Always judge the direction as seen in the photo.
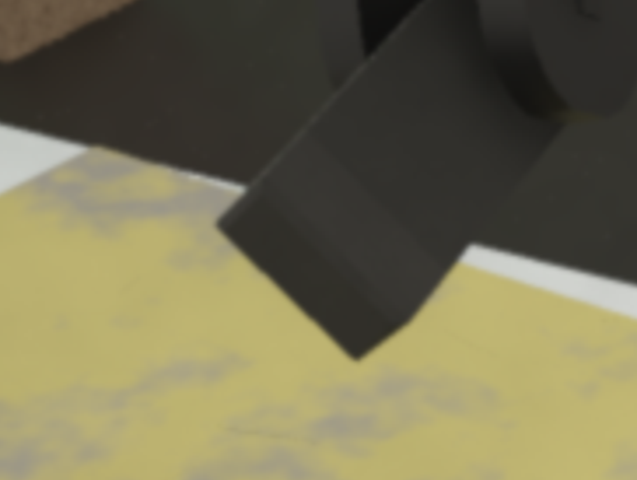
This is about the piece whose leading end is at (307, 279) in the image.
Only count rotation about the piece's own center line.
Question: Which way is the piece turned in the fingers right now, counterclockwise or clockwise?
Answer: Counterclockwise
